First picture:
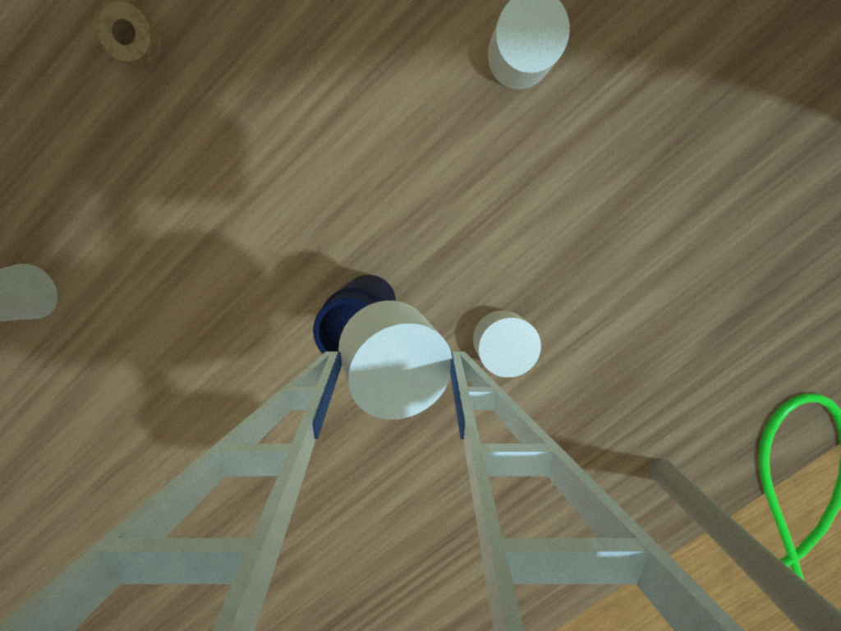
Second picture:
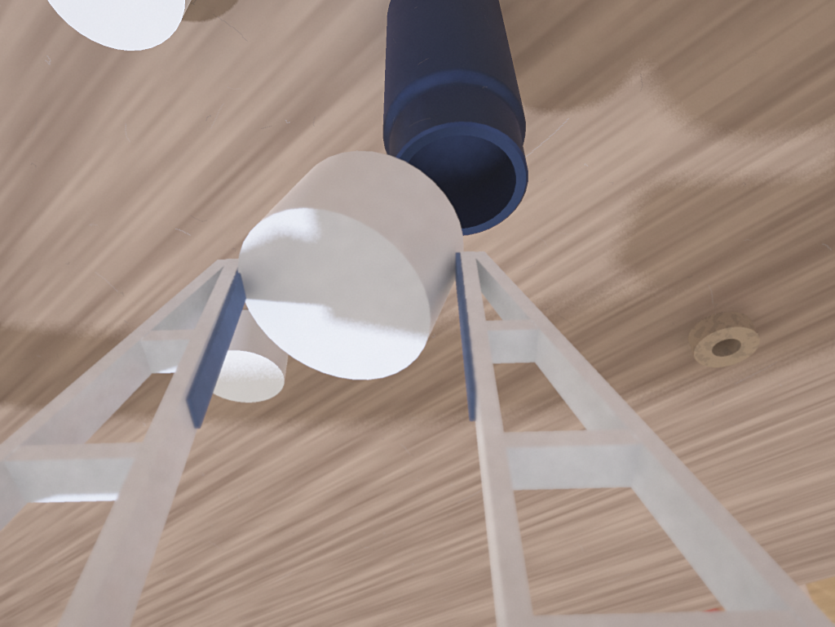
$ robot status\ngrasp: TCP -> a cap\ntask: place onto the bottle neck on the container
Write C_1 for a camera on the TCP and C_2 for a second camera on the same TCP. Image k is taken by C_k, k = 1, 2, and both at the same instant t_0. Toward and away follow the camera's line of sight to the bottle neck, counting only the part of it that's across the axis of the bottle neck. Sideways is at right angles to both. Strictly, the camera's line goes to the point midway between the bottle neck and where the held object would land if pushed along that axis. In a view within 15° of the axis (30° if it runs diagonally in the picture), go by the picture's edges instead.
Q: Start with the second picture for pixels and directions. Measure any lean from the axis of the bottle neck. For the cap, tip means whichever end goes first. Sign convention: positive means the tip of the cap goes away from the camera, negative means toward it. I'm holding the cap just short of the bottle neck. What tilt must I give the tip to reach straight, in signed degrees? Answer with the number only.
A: -10
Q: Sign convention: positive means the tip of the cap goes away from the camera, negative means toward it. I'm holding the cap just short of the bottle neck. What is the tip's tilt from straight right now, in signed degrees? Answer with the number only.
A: 10
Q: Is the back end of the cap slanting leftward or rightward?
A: It slants leftward.
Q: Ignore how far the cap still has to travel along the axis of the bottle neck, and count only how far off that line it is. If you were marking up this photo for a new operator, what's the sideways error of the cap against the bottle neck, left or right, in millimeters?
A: Left, 16 mm
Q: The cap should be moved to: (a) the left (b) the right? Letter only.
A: b
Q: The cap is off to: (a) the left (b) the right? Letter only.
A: a
